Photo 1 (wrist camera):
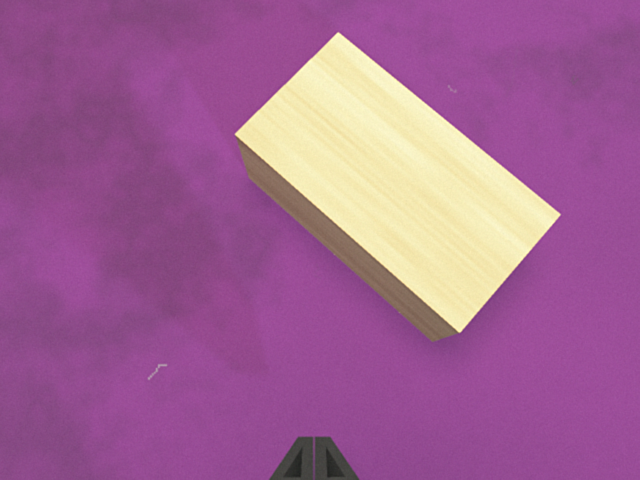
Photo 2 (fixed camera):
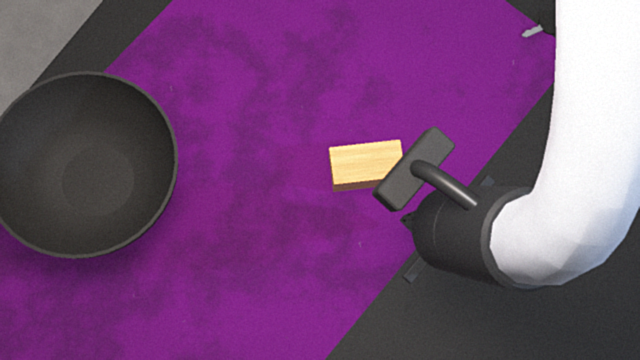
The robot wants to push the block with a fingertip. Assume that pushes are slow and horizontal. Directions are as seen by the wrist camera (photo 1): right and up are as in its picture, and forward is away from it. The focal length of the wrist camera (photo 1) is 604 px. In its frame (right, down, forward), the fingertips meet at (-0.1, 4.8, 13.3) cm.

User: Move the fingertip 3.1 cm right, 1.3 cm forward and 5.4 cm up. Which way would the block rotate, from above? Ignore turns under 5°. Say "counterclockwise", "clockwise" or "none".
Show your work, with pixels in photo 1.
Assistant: The push goes from (314, 460) to (443, 218).
In photo 1, it goes mostly up.
The center of mass is at (387, 194). Projected to the push's height, it's at (389, 189).
The push's line passes right of the center of mass.
Pushing up, right of the center of mass, turns it counterclockwise.
Answer: counterclockwise
